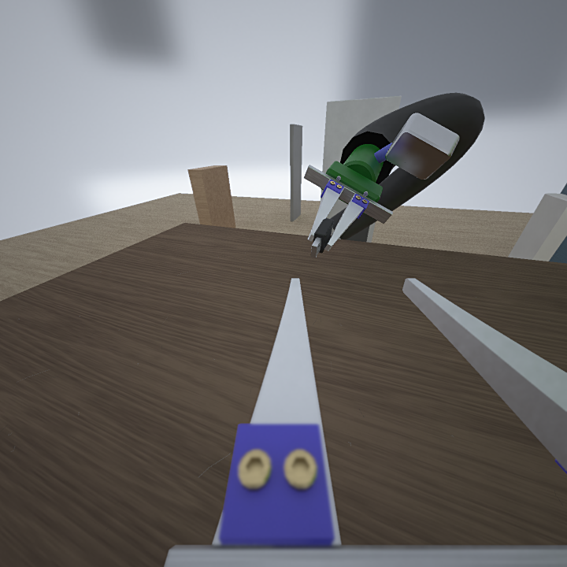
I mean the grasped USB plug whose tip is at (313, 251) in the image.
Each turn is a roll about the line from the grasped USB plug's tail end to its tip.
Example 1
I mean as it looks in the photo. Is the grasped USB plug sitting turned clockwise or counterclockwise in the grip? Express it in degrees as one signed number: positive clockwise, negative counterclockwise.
-19
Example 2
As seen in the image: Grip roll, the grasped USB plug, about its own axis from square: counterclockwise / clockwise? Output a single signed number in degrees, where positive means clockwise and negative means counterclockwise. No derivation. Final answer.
-19
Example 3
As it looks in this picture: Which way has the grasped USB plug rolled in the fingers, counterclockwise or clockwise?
Counterclockwise
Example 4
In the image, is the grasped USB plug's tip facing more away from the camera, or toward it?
Toward
